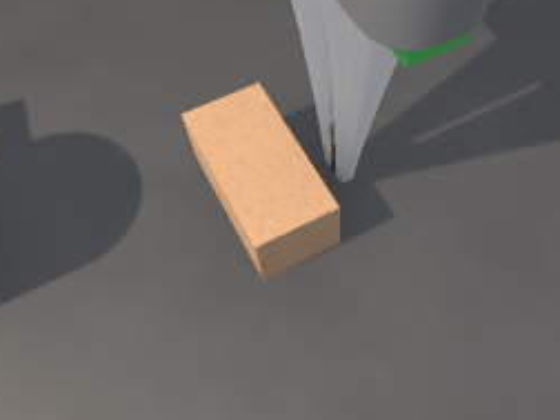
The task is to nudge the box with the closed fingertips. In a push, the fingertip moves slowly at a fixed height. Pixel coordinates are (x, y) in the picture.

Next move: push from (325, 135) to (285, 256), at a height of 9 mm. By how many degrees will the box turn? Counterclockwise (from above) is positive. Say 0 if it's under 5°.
-30
